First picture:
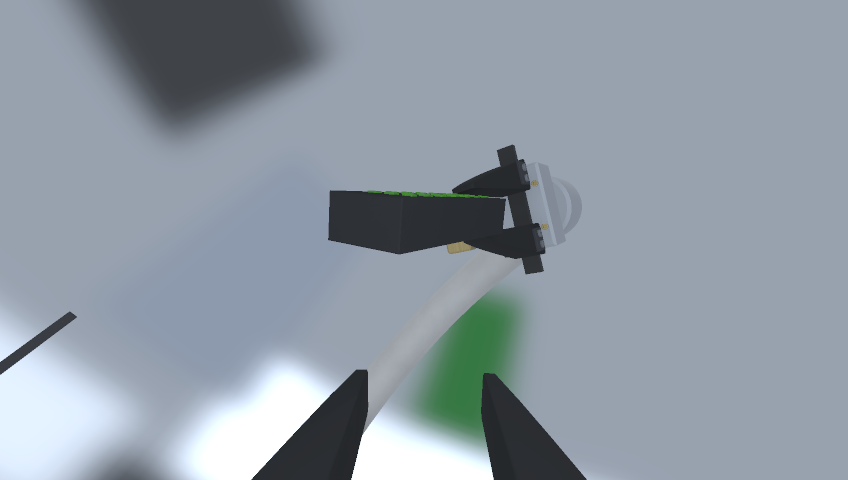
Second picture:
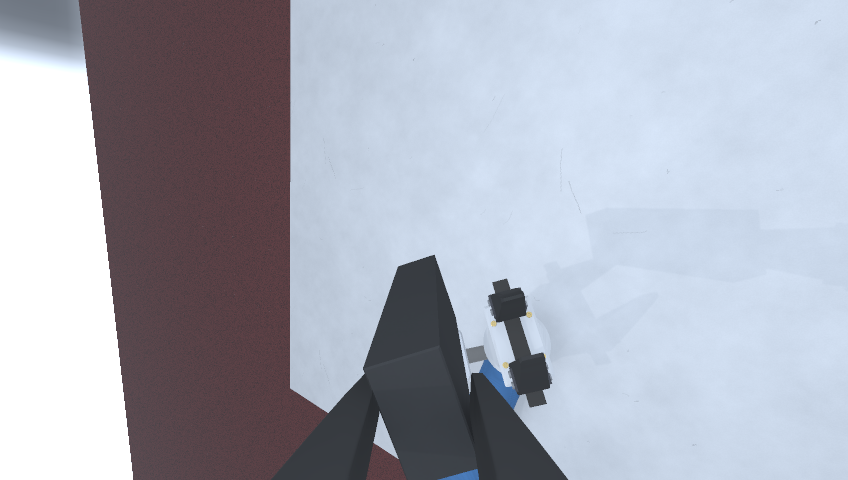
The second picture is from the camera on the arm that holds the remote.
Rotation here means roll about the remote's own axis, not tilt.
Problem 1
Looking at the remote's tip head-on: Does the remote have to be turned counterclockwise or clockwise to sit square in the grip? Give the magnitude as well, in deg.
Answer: 20° counterclockwise
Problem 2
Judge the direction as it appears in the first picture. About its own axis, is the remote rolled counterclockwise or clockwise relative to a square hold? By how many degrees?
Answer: 20° clockwise
